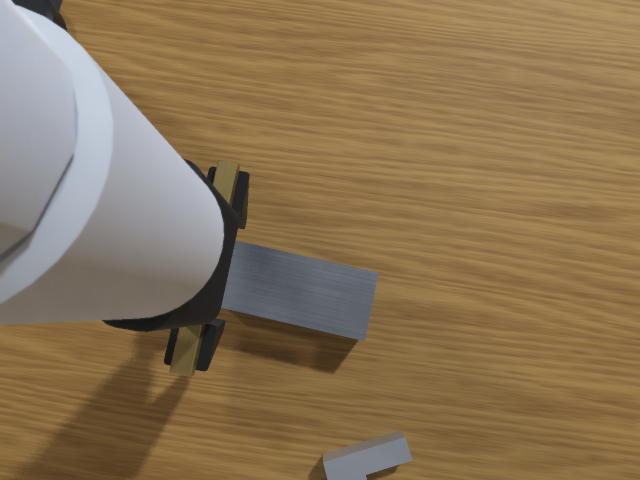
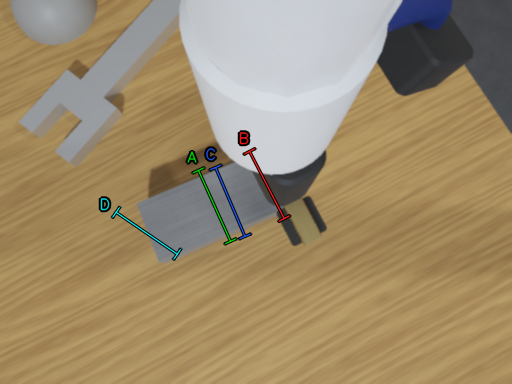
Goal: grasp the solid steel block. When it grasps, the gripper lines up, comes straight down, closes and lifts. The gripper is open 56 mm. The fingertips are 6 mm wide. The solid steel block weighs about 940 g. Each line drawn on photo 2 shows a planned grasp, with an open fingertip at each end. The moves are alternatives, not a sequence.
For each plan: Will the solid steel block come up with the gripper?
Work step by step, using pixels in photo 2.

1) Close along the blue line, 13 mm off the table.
Open fingertips: [215, 167] and [244, 236]
Way in: clear.
The fingers overlap it by 14 mm from their tips.
Width at the pads: 44 mm
Once gripped, the pads press on it head-on.
Weight: about 940 g
Center of mass: [216, 207], 11 mm horizontally from the middle of where it's gripped
The pads can hold that.
Answer: Yes

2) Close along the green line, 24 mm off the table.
Open fingertips: [198, 170] and [230, 241]
Way in: clear.
The fingers overlap it by 3 mm from their tips.
Width at the pads: 44 mm
Once gripped, the pads press on it head-on.
Weight: about 940 g
Center of mass: [216, 207], 0 mm horizontally from the middle of where it's gripped
The pads can hold that.
Answer: Yes
